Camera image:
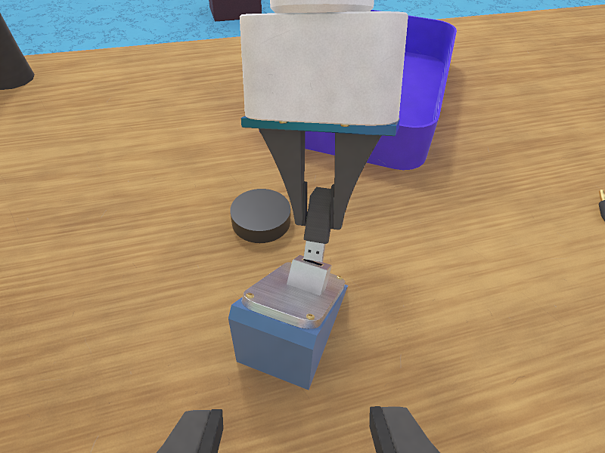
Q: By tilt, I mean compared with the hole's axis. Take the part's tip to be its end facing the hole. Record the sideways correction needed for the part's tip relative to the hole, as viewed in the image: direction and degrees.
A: Left, 6°
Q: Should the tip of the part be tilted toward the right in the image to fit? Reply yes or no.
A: no
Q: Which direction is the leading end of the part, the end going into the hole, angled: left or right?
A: right
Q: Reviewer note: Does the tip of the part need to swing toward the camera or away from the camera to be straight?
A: The tip needs to swing 9° away from the camera.
